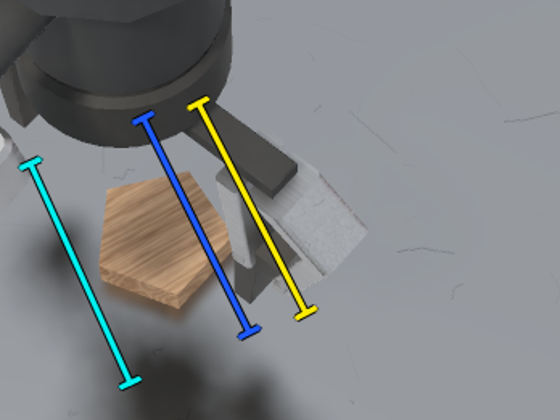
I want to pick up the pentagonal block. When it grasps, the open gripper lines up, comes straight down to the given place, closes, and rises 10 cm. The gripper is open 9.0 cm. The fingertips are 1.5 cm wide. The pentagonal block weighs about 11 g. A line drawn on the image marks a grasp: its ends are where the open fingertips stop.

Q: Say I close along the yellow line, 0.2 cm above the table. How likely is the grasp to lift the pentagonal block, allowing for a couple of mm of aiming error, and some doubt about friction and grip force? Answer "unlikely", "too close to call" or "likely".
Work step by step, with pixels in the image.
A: Open fingertips: (198, 103) and (305, 313)
Way in: clear.
Between the pads: nothing. They close 0.5 cm to the side of it.
Answer: unlikely
